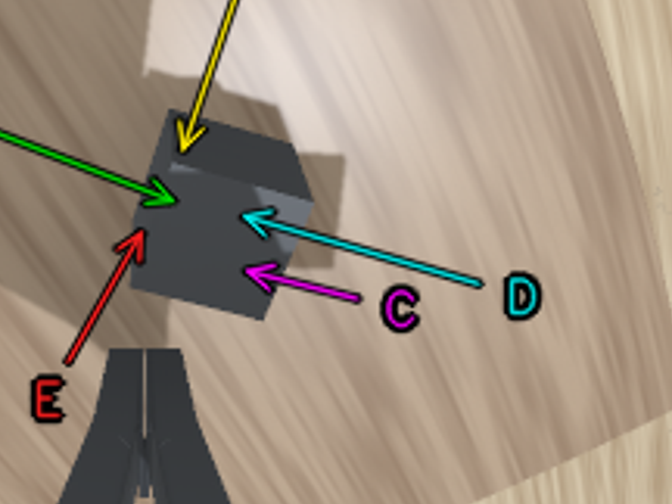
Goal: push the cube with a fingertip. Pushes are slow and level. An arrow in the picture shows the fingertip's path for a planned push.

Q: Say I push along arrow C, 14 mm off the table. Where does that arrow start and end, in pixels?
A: From (357, 298) to (248, 271)

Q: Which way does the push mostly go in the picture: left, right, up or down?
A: left

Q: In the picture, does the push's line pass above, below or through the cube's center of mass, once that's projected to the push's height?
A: Below it

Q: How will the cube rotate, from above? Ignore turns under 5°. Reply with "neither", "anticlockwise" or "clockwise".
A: clockwise
